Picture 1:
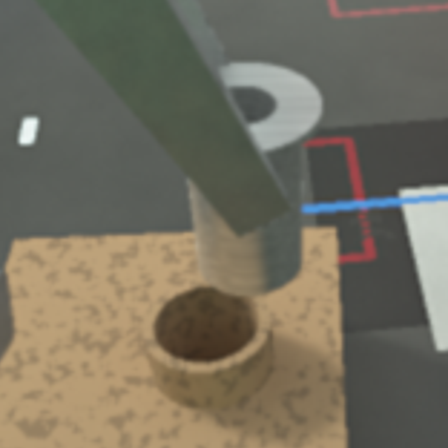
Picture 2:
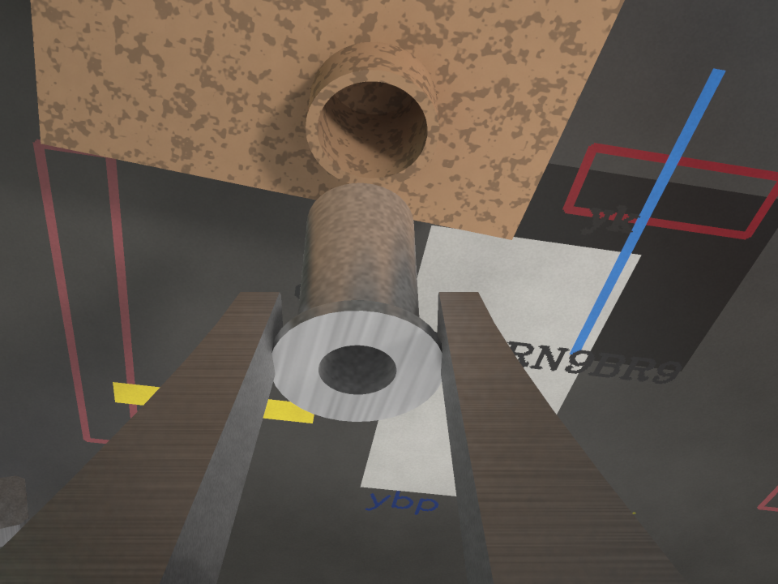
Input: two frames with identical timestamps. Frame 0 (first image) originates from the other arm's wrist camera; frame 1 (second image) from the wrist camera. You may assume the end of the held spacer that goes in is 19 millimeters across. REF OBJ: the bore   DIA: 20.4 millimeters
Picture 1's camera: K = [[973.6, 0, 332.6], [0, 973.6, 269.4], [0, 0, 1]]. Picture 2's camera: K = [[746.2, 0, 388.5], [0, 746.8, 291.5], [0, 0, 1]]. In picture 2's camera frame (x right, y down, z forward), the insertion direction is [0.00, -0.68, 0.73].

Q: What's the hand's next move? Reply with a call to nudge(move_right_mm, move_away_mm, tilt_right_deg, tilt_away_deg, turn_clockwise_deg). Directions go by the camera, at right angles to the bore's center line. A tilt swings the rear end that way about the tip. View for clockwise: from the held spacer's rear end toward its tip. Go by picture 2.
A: nudge(1.5, -9.6, -1, -2, 0)
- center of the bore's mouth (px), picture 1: (206, 322)
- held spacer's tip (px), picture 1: (250, 259)
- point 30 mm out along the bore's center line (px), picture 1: (186, 202)
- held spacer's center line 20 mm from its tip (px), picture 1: (245, 170)
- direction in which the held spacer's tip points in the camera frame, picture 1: [-0.01, 0.74, 0.68]
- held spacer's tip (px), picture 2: (360, 226)
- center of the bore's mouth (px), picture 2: (372, 132)
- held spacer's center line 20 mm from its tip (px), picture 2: (358, 307)
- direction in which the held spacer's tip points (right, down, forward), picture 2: [-0.01, -0.71, 0.71]
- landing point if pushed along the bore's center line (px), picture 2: (362, 175)
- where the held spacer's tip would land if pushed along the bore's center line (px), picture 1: (257, 319)
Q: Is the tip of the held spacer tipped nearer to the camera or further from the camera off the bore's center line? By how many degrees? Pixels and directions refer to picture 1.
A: 1 degree nearer
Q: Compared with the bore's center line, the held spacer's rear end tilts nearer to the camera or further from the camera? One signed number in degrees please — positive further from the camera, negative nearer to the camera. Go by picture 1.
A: +1
